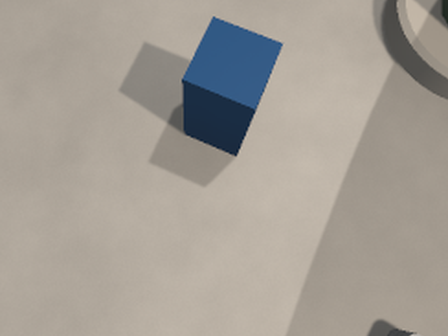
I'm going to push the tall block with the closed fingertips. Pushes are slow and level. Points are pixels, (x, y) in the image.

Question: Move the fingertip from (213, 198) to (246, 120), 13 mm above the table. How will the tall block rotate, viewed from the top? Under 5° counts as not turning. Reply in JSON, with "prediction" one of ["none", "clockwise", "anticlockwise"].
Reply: {"prediction": "anticlockwise"}
